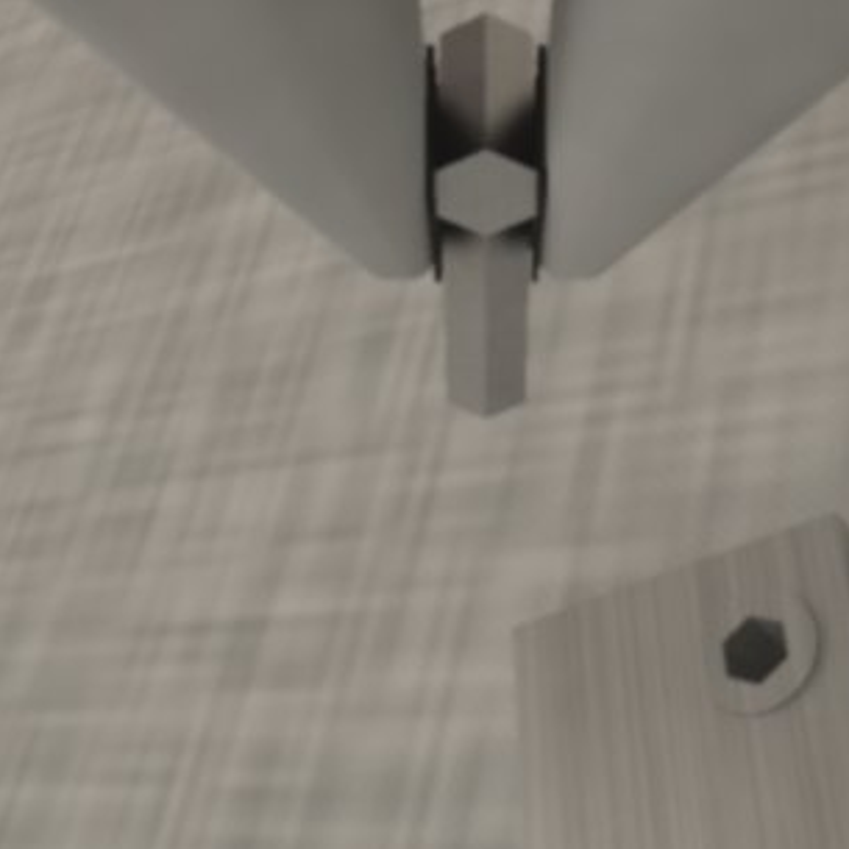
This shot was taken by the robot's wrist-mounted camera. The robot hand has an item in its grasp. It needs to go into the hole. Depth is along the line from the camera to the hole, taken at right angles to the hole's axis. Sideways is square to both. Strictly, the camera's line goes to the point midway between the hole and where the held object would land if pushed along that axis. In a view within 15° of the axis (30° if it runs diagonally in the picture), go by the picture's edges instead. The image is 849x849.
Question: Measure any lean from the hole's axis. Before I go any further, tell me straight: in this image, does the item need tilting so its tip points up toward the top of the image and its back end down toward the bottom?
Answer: Yes

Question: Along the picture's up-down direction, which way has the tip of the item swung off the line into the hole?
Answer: Downward

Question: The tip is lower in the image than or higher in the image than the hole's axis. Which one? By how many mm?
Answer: Higher, 1 mm

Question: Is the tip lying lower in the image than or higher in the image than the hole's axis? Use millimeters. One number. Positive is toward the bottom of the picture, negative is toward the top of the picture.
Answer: -1

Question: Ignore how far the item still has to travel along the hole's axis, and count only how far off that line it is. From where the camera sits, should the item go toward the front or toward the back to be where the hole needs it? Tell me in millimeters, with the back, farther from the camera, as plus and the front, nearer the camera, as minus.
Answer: +1 mm

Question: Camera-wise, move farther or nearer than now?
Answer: Farther

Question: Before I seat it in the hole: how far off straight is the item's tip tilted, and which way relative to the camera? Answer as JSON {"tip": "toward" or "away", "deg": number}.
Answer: {"tip": "away", "deg": 17}

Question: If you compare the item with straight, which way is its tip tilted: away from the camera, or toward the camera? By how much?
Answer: Away from the camera, 17 degrees
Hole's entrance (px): [754, 649]
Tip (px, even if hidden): [486, 388]
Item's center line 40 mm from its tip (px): [486, 98]
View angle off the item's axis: 42°
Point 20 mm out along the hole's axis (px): [685, 586]
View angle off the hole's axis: 36°
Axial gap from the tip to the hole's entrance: 69 mm
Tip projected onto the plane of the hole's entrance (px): [764, 646]
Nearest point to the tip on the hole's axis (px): [475, 393]
